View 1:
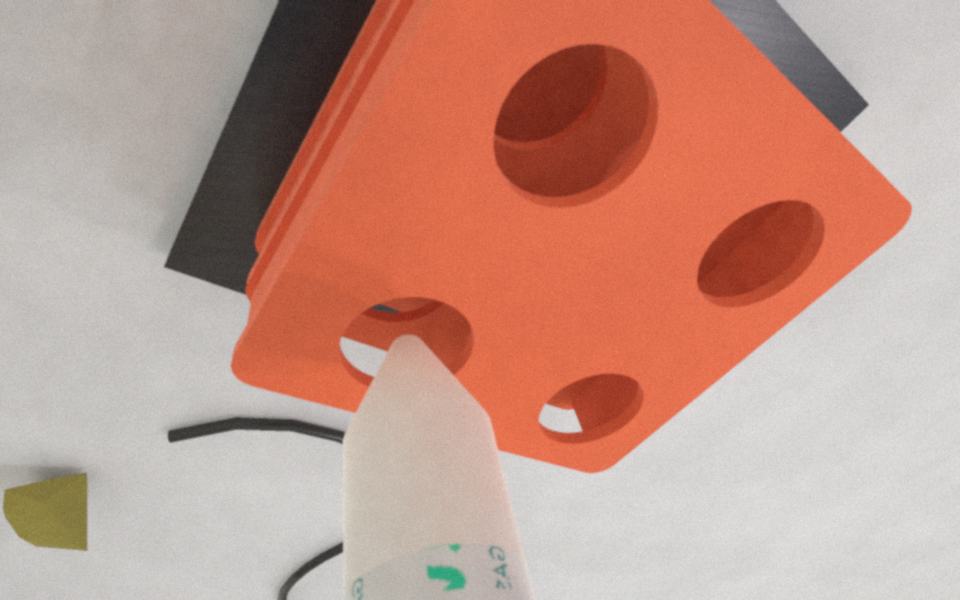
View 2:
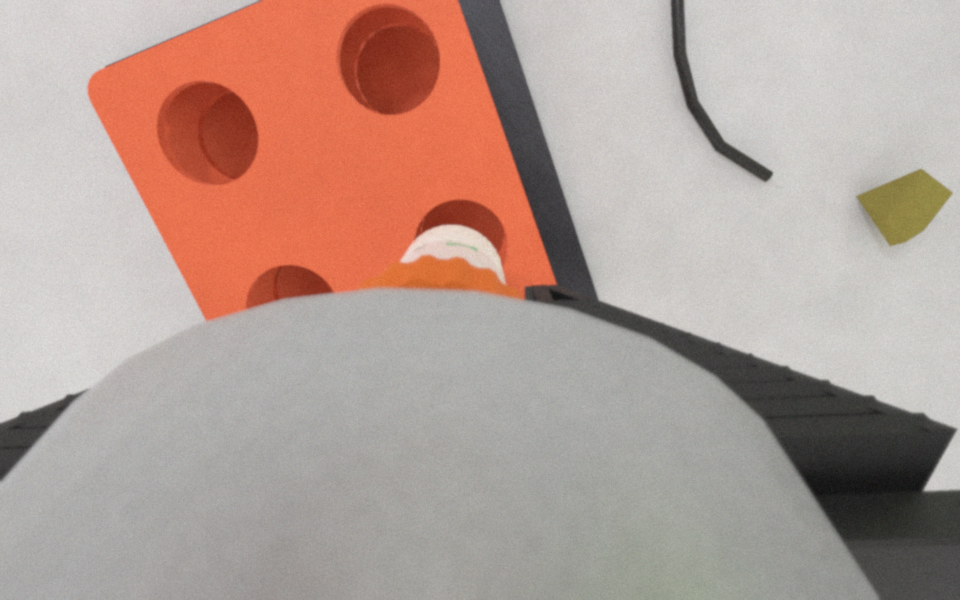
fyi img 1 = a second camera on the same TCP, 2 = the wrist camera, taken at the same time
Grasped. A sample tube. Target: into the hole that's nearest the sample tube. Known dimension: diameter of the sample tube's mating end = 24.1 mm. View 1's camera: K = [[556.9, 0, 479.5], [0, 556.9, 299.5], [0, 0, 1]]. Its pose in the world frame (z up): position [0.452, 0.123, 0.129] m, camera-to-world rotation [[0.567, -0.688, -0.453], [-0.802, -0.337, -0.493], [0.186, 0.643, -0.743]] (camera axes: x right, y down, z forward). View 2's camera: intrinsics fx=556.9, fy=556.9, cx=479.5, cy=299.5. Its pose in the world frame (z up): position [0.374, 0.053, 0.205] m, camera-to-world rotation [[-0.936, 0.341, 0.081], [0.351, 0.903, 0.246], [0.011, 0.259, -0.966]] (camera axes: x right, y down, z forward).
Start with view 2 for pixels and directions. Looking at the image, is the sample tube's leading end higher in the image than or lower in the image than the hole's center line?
Lower
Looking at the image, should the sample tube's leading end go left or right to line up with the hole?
Right
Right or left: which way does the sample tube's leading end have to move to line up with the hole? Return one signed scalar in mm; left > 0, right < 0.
-1.6
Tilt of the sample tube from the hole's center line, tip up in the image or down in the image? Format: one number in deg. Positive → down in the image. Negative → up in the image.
0
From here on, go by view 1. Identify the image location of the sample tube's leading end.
(407, 346)
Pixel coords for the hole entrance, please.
(408, 348)
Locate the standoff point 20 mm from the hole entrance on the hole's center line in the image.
(418, 430)
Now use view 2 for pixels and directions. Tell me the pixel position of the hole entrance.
(460, 247)
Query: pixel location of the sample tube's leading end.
(454, 258)
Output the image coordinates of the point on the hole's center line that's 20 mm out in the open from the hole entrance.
(458, 261)
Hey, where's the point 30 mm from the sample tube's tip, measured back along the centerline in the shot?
(450, 283)
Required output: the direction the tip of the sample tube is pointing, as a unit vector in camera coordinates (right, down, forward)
[-0.01, -0.26, 0.97]
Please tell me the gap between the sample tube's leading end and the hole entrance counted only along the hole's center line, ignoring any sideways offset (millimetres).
2.4 mm
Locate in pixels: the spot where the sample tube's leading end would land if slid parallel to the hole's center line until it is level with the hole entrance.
(455, 256)
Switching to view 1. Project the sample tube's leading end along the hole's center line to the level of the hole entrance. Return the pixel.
(406, 337)
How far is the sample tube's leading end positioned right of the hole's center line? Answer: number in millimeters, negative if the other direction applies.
-0.1
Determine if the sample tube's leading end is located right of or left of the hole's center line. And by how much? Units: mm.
Left, 0.1 mm
